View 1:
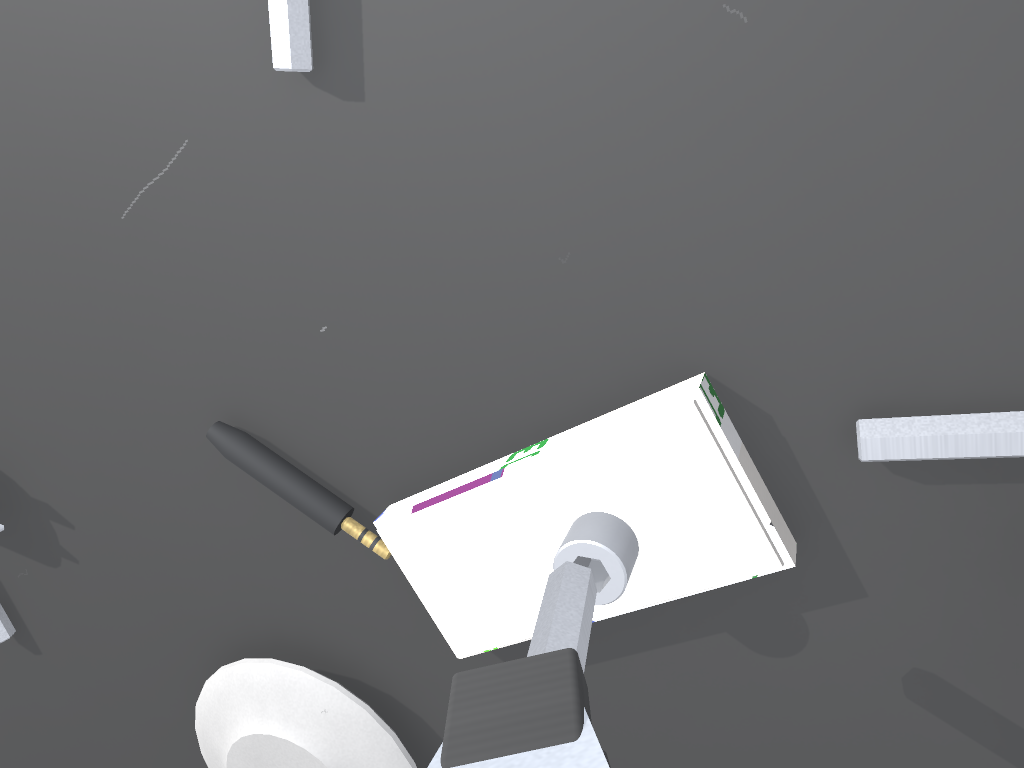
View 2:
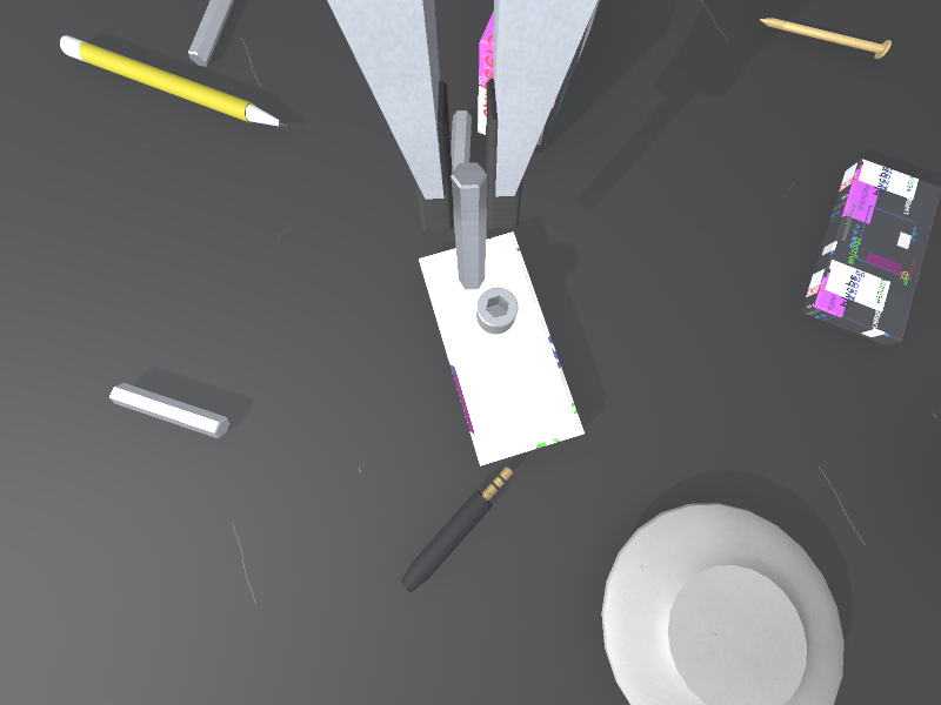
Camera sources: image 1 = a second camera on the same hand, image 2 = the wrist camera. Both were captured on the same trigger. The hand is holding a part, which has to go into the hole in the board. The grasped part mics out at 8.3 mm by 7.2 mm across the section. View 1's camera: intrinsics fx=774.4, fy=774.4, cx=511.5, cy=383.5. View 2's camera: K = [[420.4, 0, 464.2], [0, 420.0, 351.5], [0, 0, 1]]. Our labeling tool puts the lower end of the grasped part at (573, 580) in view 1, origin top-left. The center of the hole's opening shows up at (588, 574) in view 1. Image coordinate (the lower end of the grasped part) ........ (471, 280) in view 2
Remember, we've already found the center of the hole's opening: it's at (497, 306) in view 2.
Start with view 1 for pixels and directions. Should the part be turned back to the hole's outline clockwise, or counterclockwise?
counterclockwise
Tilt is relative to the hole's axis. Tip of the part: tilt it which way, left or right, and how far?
8° to the right
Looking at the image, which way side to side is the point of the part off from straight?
Left
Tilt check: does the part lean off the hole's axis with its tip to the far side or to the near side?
far side
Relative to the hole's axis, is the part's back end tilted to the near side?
yes
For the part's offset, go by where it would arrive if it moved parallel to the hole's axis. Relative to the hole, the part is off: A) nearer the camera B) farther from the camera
A
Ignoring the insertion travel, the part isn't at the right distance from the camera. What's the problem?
It's too close to the camera.
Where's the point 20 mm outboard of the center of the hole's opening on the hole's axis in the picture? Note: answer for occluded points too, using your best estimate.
(557, 642)
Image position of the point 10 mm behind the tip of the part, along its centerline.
(565, 616)
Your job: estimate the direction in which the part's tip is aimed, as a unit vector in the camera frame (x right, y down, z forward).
[0.19, -0.32, 0.93]
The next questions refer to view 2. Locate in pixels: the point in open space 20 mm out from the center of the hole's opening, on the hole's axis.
(501, 286)
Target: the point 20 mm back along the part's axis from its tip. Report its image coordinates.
(470, 241)
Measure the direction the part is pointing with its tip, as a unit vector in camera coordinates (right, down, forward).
[0.03, 0.37, 0.93]
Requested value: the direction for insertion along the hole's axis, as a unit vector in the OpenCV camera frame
[0.02, 0.20, 0.98]
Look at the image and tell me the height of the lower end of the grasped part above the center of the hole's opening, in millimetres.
15.7
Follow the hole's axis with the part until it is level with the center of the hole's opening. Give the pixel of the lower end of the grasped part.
(471, 296)
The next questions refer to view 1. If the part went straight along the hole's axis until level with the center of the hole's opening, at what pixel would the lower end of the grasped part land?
(597, 531)
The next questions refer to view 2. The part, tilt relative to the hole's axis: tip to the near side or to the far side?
near side
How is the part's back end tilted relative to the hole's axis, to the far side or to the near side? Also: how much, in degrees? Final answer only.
10° to the far side
